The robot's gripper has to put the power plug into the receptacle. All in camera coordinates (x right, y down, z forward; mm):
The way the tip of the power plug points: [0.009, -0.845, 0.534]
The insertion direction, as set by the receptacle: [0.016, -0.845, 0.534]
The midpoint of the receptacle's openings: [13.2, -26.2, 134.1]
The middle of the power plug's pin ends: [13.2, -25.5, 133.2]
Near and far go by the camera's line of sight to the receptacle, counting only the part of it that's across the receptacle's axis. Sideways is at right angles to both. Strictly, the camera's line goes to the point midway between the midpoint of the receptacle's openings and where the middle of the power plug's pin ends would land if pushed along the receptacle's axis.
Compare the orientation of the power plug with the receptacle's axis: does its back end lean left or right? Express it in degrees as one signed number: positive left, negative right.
0
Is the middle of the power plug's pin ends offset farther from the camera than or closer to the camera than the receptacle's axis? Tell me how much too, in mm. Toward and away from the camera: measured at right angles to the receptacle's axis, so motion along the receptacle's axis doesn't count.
closer, 0.4 mm
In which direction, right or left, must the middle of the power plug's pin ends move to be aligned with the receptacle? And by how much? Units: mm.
left, 0.1 mm
